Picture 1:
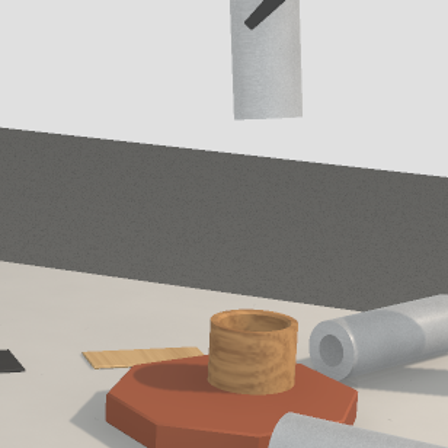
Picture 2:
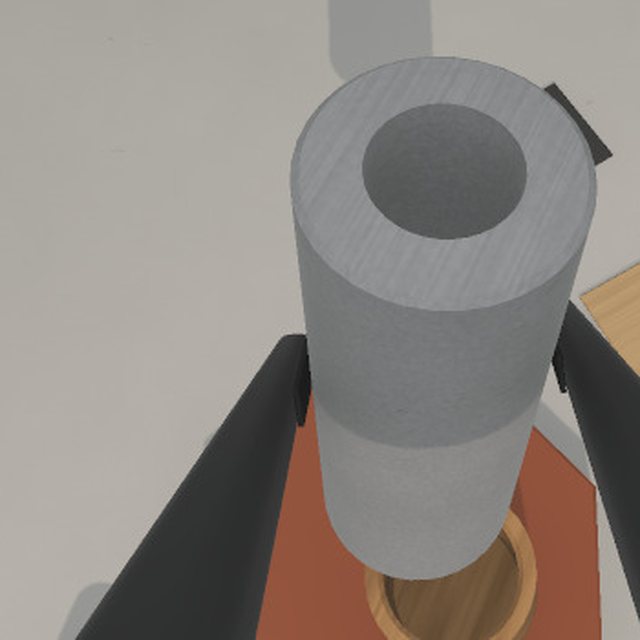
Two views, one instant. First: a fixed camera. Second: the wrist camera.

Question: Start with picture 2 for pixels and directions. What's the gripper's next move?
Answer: Tilt the grasped pipe's rear end 7° left and 6° down in the image, pivoting on its leading end. Move the grasped pipe 1.2 mm left and 0.8 mm up in the image. Then push it straight in.
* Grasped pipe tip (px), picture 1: (268, 118)
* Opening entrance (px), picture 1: (254, 321)
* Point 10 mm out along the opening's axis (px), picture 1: (255, 297)
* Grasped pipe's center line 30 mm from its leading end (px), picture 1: (265, 40)
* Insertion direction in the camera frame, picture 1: [-0.04, 0.95, 0.31]
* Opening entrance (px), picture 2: (450, 572)
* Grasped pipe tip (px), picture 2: (417, 483)
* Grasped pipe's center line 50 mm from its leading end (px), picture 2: (431, 324)
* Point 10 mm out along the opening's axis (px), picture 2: (446, 563)
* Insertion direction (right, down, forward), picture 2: [0.07, 0.49, 0.87]
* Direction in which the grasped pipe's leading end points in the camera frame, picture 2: [-0.06, 0.58, 0.81]
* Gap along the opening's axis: 82.6 mm
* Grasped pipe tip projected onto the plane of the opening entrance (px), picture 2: (455, 575)
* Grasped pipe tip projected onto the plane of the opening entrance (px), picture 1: (256, 320)
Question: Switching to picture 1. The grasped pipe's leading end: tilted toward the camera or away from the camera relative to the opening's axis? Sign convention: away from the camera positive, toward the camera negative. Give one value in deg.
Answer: -8
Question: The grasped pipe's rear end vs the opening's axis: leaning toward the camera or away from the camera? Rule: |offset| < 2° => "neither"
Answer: Away
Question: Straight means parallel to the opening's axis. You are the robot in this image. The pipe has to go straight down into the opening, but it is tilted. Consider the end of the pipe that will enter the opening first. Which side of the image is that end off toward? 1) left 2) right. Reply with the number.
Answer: 2
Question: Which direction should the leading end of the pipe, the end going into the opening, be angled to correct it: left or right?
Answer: left
